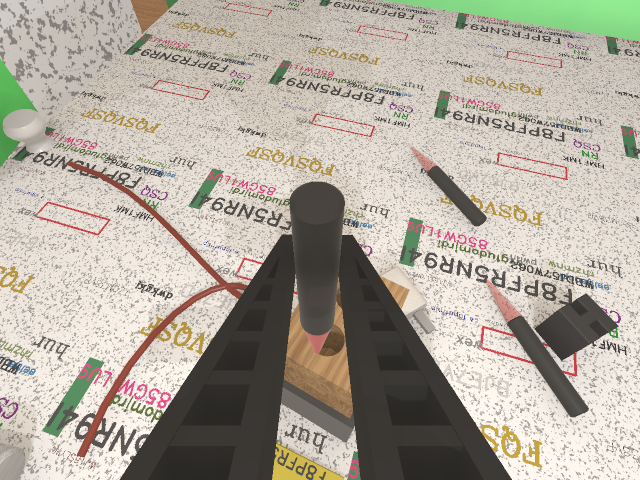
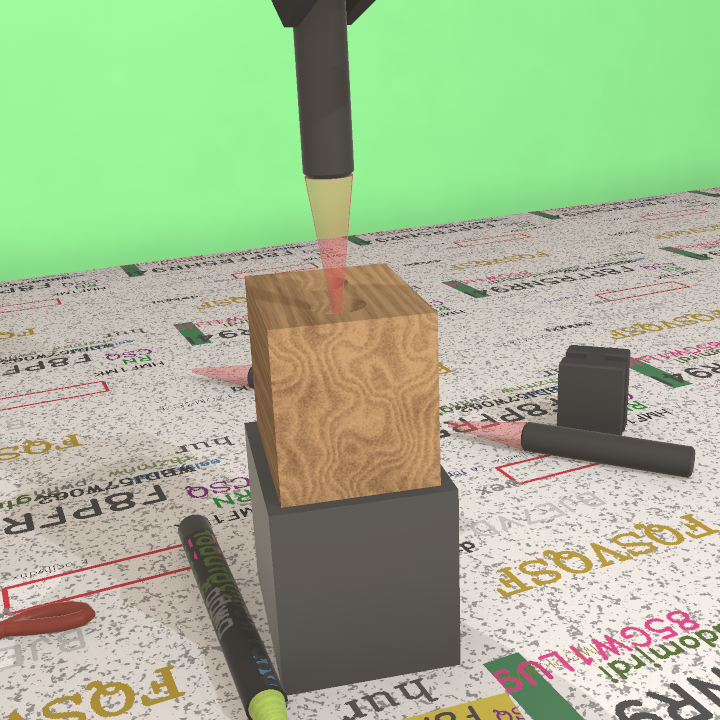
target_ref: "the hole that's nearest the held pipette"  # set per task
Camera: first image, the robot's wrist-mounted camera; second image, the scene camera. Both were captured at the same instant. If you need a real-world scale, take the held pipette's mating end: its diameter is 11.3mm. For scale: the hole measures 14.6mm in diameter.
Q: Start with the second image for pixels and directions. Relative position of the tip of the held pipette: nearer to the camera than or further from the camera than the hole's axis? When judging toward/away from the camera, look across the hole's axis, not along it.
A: Nearer
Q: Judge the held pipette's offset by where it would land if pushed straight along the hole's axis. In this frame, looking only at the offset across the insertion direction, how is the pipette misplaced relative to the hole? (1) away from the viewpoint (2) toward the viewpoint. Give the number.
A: 2
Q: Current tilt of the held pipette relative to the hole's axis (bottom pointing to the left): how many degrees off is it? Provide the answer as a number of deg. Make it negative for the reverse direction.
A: -0.3
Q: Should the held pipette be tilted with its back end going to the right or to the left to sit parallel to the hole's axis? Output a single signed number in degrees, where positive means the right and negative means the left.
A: 0.3
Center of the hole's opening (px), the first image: [327, 339]
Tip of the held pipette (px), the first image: [317, 351]
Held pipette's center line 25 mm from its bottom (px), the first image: [317, 328]
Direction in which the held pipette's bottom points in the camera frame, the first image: [-0.01, 0.56, 0.83]
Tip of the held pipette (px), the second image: [336, 312]
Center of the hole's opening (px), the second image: [337, 305]
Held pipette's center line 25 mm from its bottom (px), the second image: [330, 209]
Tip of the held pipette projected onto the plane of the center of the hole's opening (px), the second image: [336, 313]
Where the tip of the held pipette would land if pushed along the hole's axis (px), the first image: [317, 351]
